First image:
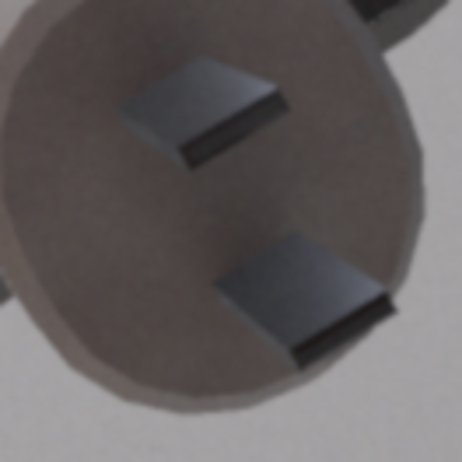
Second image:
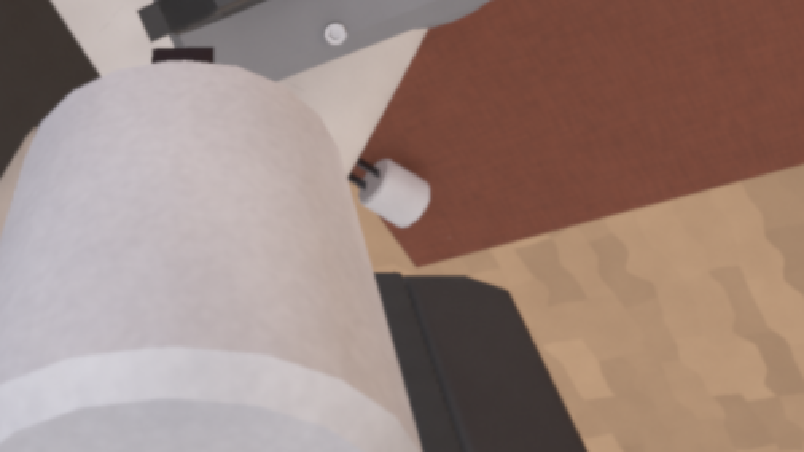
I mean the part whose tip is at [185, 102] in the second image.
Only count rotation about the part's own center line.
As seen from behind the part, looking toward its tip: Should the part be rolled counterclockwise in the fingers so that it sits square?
no
